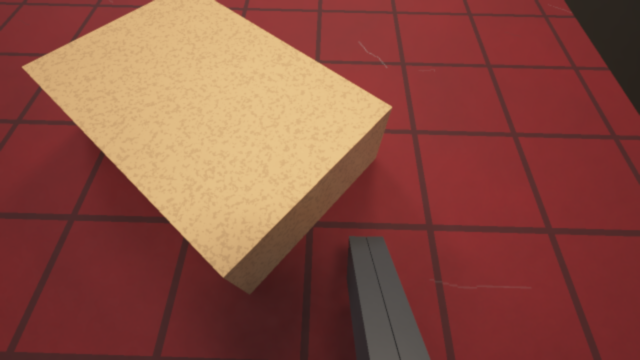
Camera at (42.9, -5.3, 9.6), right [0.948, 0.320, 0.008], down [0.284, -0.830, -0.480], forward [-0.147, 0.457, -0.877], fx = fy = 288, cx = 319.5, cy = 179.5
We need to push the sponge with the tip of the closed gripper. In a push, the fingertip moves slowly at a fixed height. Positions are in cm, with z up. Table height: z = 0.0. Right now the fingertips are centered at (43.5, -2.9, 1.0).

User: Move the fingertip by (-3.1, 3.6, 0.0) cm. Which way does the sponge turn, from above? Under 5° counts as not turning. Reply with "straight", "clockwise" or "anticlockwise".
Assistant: anticlockwise

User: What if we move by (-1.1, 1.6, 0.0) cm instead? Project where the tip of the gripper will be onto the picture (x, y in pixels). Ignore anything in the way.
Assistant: (345, 200)

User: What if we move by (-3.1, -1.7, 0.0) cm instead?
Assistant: (243, 279)
